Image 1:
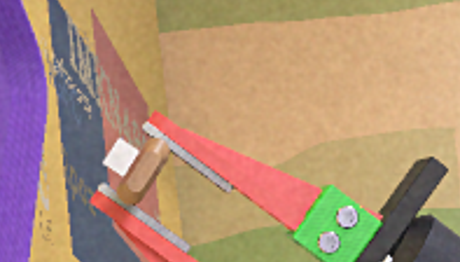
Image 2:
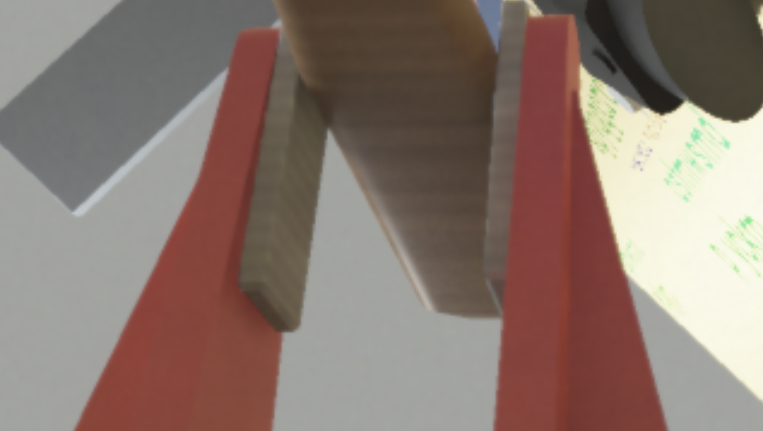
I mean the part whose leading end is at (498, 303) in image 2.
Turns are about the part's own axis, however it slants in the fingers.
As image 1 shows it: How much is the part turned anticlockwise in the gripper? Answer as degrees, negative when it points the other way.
3.1
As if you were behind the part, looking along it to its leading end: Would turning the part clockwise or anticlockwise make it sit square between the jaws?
Anticlockwise
